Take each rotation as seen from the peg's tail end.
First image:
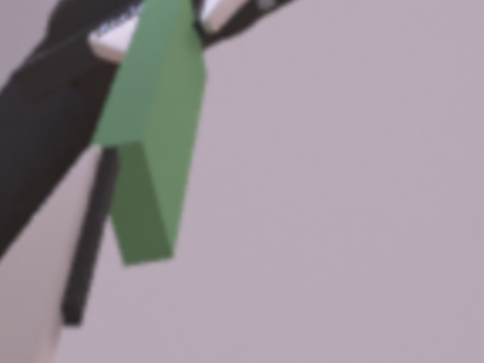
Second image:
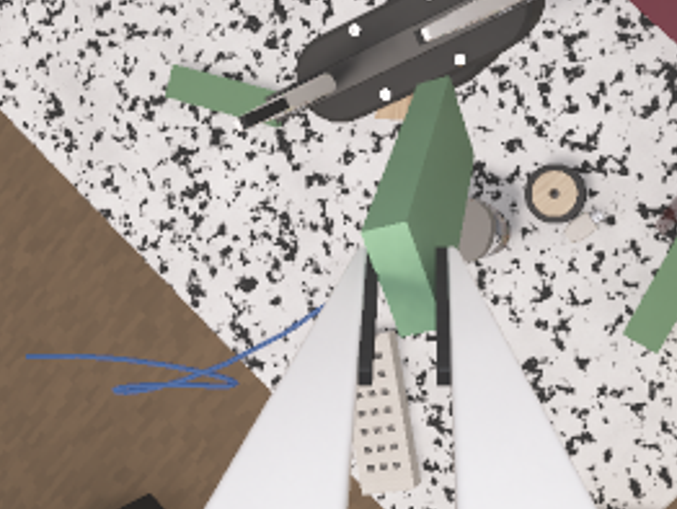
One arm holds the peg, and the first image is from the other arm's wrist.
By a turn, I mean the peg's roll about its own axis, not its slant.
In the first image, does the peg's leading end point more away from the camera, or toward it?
toward
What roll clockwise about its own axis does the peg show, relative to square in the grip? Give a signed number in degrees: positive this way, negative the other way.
-18
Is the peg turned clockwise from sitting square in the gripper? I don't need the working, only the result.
no
